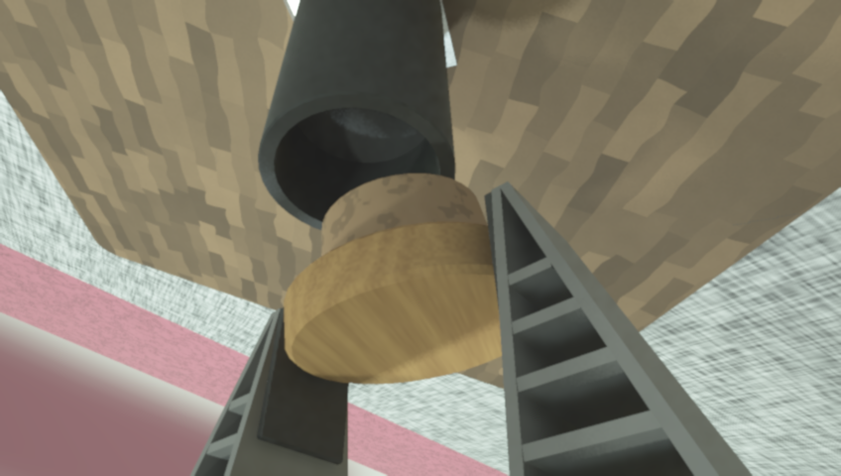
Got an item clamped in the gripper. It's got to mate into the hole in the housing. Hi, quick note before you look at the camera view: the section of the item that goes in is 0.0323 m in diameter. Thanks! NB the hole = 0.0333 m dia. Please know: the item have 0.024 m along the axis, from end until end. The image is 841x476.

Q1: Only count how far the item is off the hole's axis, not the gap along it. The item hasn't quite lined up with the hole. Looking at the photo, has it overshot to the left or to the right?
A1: It has overshot to the right.
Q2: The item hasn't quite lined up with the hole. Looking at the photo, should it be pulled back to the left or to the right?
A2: It should be pulled back to the left.
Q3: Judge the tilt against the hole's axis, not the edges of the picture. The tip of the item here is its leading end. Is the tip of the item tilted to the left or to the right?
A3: The tip is tilted to the left.
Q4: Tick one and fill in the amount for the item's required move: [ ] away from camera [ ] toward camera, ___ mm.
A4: Toward camera, 2 mm
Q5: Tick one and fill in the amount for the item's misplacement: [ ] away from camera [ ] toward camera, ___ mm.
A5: Away from camera, 2 mm
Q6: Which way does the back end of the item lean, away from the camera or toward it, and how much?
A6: Away from the camera, 6 degrees.
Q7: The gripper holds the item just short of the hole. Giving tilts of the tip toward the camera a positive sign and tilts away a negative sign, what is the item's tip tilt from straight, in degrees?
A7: +6°
